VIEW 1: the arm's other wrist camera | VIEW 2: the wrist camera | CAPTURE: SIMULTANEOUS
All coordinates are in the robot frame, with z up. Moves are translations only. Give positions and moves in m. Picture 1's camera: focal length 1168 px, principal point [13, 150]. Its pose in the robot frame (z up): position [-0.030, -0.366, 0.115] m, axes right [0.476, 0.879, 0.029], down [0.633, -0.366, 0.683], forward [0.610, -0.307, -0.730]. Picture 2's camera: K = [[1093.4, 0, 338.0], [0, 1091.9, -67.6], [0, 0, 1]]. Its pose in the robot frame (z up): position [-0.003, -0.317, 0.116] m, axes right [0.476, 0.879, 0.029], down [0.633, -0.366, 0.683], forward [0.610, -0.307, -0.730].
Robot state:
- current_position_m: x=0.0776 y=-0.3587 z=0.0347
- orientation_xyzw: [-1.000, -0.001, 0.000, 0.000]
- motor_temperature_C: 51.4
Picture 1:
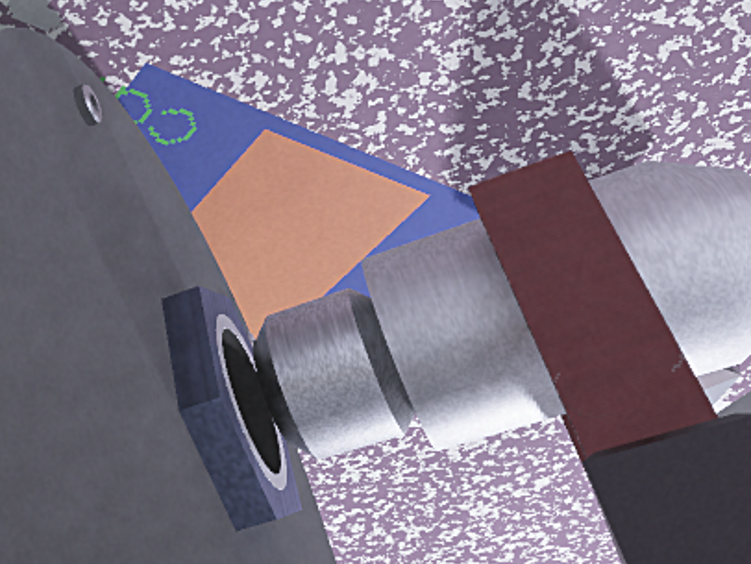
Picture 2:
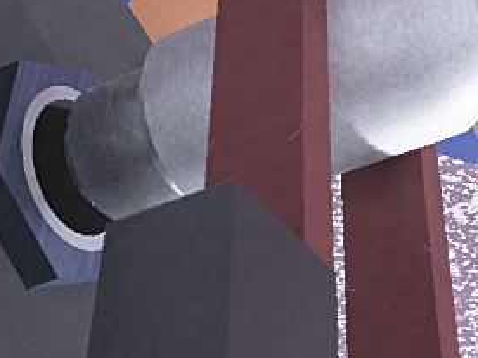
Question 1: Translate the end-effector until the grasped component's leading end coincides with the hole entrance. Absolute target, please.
x=0.0776 y=-0.3611 z=0.0347
